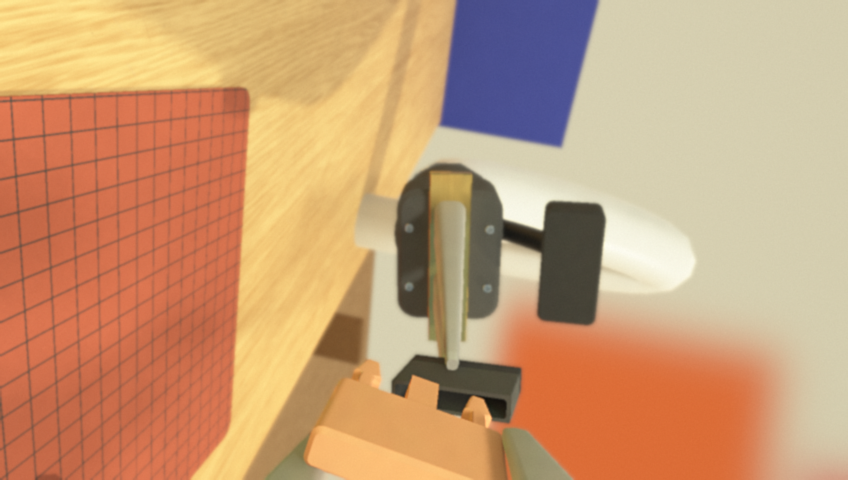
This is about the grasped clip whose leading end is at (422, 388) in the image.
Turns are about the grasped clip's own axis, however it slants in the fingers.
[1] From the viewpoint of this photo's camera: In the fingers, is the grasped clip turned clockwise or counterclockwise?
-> Clockwise
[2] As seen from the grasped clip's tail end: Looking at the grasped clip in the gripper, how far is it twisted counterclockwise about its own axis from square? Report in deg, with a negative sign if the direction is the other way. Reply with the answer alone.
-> -18
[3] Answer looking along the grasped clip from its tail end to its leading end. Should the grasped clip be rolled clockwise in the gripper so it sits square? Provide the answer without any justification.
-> No
